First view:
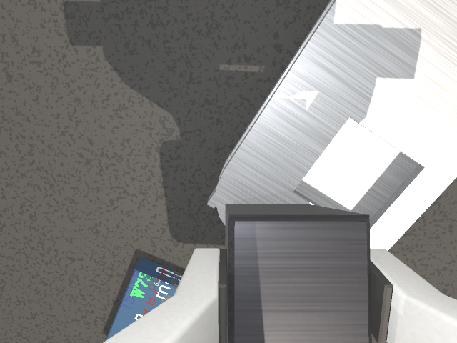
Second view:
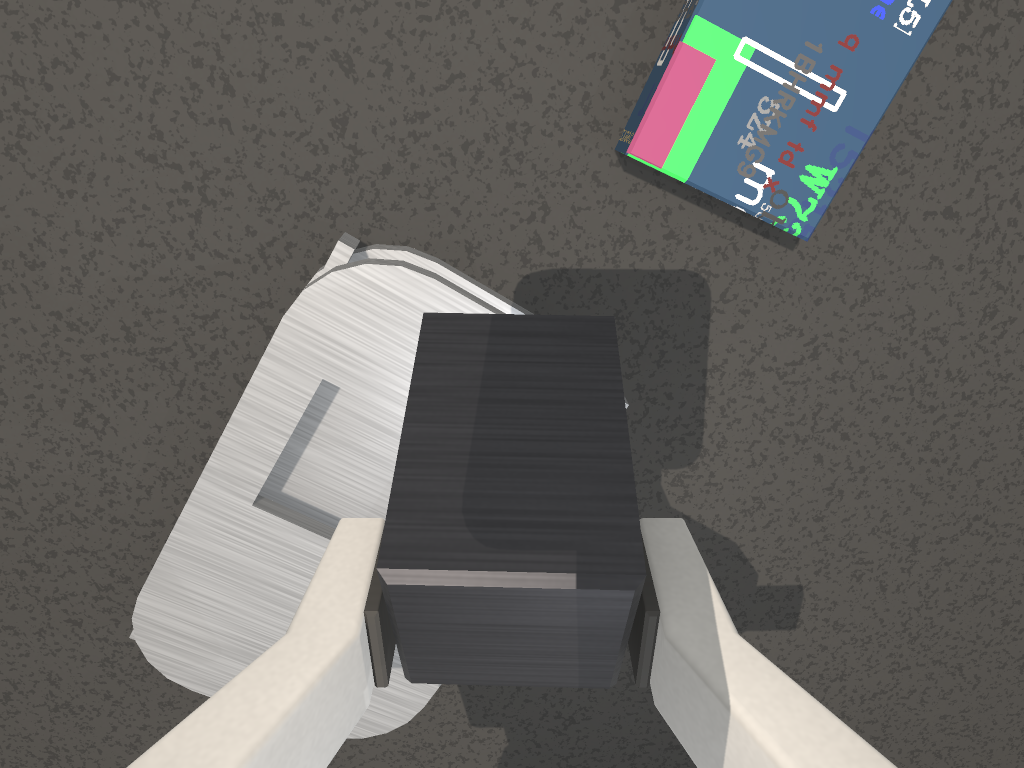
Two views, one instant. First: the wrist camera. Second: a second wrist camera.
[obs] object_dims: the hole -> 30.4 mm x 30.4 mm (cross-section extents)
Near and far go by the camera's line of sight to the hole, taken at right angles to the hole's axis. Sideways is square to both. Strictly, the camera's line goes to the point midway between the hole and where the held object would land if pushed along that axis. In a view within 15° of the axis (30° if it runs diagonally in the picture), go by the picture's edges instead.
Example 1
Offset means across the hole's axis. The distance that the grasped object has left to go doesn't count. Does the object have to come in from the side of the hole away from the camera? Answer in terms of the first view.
Yes

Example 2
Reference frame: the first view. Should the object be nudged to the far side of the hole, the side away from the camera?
No

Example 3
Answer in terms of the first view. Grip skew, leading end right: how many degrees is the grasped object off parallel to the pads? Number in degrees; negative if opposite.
-1.5

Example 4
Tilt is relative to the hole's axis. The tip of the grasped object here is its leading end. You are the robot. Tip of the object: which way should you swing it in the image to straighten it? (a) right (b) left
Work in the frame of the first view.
a

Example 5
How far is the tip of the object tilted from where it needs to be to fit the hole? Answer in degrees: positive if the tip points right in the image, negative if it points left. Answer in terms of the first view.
-13.2°

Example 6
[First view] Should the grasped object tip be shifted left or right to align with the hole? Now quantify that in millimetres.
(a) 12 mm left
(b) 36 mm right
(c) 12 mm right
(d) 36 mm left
b

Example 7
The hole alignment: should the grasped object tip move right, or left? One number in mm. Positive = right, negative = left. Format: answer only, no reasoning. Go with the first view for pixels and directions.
36

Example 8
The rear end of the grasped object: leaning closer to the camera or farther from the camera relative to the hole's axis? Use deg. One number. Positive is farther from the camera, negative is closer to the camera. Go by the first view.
-17.6

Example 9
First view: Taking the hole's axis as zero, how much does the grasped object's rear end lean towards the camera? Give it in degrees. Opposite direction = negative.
17.6

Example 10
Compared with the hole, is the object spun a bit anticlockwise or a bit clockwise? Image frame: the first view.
anticlockwise

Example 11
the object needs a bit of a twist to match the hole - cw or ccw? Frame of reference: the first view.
cw
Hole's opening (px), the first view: (357, 179)
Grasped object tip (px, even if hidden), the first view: (267, 247)
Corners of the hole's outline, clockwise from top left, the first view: (349, 117), (424, 167), (363, 235), (293, 191)
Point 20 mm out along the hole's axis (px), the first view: (379, 204)
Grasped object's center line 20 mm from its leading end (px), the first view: (278, 259)
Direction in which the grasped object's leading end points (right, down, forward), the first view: [-0.03, 0.05, 1.00]
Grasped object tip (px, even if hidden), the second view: (517, 377)
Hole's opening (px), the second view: (360, 479)
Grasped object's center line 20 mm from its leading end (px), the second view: (515, 470)
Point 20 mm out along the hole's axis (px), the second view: (344, 544)
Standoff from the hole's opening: 6 mm
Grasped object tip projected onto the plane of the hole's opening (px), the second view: (515, 363)
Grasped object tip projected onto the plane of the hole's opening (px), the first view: (266, 237)
